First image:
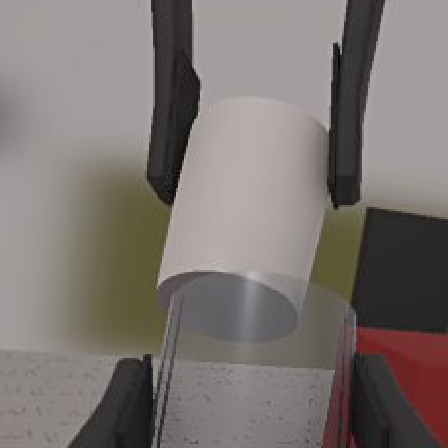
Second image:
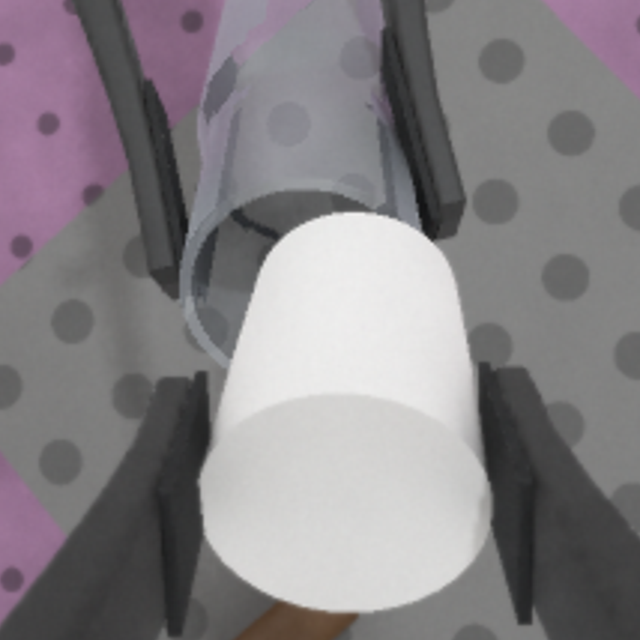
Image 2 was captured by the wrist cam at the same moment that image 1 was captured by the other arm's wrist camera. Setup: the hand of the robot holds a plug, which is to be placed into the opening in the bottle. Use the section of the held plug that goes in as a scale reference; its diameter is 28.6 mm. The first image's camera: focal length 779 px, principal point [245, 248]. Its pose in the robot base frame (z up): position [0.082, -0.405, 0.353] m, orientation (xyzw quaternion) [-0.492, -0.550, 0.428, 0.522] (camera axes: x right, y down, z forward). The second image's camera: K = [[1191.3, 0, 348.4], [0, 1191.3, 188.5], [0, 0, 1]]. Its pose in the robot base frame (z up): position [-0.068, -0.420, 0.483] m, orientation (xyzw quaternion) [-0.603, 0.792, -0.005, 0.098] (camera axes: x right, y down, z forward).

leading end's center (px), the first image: [226, 309]
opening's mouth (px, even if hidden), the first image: [263, 315]
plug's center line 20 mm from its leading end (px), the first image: [246, 219]
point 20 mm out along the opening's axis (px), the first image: [273, 219]
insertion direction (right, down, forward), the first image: [-0.11, 0.86, -0.49]
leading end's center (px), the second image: [356, 298]
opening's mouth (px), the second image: [303, 289]
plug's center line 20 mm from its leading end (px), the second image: [350, 397]
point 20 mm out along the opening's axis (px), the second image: [301, 378]
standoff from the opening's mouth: 1.3 mm
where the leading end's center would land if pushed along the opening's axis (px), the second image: [356, 293]
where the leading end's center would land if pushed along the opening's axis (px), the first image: [226, 316]
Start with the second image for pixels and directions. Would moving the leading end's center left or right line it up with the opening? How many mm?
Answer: 6.8 mm left
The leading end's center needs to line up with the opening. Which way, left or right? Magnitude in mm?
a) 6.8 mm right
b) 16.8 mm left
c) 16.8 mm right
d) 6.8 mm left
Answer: d
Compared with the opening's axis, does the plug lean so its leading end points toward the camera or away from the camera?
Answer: toward
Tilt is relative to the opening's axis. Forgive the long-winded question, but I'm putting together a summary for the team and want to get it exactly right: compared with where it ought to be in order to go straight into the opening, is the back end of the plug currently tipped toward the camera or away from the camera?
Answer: Away
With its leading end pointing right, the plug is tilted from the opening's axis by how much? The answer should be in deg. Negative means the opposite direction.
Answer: 3
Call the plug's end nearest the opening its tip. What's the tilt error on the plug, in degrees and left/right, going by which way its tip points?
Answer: 3° right
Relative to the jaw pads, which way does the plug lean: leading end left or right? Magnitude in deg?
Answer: 4 deg right
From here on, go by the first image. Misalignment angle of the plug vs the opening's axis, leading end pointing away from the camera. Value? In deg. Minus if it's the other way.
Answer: -3
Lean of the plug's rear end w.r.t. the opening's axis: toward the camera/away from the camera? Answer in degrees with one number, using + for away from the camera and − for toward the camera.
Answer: 3
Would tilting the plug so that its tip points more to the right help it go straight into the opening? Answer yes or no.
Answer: yes
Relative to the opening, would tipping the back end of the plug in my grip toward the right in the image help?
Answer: No
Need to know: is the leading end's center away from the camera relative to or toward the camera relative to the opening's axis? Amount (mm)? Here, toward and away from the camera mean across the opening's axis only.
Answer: 2.2 mm away
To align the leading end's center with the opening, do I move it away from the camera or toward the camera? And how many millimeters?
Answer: 2.2 mm toward
